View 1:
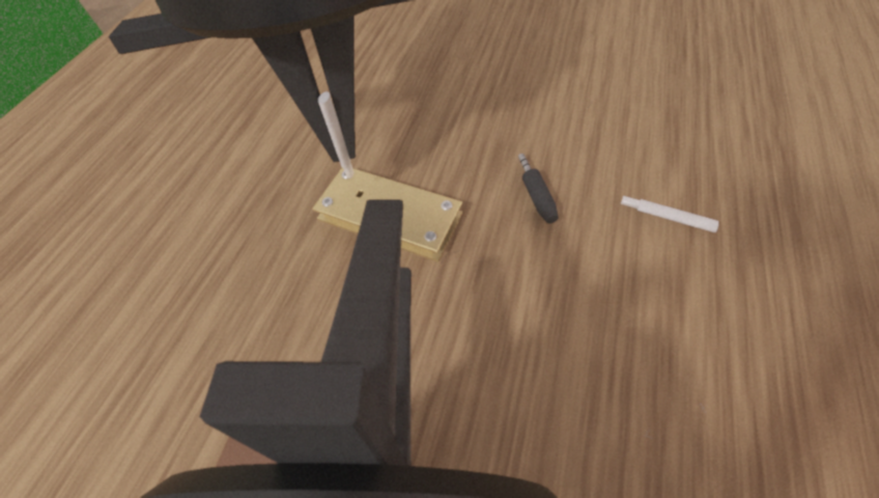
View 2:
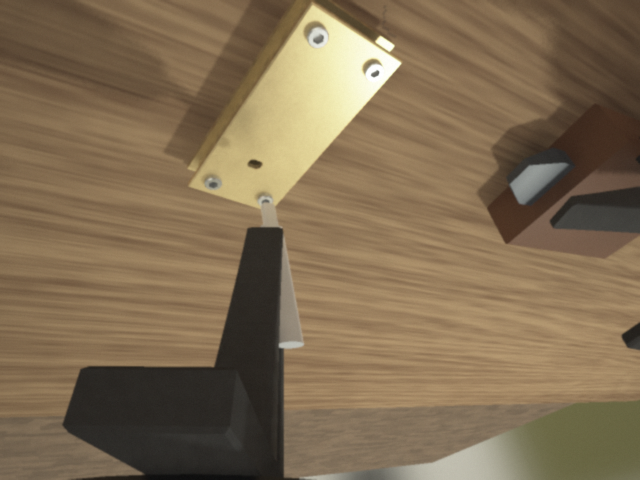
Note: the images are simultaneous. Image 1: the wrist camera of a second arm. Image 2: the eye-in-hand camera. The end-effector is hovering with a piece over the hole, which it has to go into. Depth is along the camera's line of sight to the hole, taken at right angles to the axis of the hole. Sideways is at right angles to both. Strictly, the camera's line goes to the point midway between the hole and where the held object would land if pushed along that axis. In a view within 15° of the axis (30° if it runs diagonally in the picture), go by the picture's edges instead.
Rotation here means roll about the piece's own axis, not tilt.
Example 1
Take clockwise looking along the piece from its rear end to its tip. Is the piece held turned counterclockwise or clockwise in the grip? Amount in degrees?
clockwise, 26°
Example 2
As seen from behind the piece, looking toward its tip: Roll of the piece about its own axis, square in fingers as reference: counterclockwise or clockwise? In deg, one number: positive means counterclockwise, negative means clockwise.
-26
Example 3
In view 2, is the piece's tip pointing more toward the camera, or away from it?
away
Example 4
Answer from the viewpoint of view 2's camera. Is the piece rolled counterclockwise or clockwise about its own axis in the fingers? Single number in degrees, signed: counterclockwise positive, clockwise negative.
-26
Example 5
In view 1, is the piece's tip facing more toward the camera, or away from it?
away
